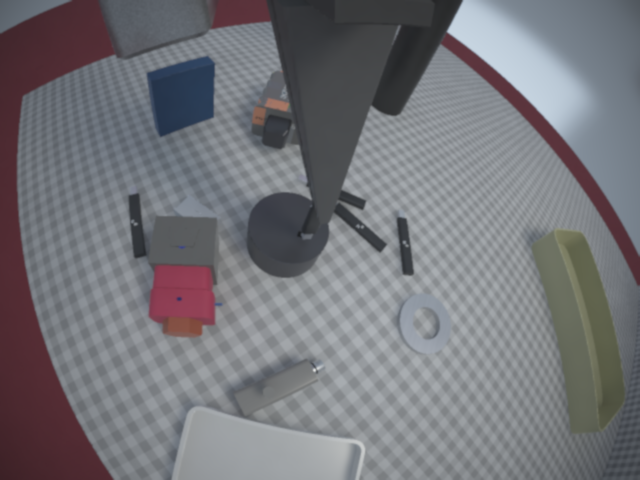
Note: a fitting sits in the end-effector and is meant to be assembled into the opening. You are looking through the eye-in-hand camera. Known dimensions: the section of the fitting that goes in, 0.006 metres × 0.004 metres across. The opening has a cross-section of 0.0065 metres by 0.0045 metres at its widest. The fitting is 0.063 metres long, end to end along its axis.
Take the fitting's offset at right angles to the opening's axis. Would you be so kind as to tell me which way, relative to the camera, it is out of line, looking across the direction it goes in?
Toward the camera

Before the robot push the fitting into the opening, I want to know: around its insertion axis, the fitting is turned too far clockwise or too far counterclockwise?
Too far counterclockwise

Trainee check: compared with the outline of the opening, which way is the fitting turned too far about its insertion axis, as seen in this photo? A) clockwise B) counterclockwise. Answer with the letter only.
B

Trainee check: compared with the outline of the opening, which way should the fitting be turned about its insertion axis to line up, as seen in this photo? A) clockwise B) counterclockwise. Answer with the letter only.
A

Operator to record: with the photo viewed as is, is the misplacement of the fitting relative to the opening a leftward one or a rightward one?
Rightward
